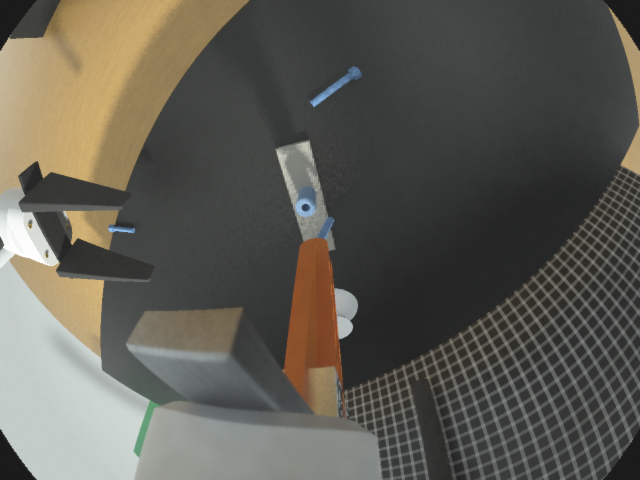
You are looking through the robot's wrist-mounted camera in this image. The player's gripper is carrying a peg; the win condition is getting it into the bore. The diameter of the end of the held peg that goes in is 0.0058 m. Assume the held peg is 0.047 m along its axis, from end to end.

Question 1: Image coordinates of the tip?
(330, 220)
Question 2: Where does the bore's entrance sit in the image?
(305, 207)
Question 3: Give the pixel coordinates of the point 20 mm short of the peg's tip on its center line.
(322, 235)
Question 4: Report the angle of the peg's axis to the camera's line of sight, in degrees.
38 deg
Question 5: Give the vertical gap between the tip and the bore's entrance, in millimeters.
1.3 mm
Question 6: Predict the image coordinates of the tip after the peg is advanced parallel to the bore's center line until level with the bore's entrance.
(330, 219)
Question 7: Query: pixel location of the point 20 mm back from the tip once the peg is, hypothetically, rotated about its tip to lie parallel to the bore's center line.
(331, 232)
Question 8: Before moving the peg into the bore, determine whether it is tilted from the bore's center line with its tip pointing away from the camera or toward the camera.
toward
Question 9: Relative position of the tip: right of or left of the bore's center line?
right
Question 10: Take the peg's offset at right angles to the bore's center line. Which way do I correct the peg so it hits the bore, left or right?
left
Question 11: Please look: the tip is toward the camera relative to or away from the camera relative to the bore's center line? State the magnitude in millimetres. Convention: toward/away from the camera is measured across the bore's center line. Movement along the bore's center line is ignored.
away, 9.6 mm
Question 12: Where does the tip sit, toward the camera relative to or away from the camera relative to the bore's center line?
away
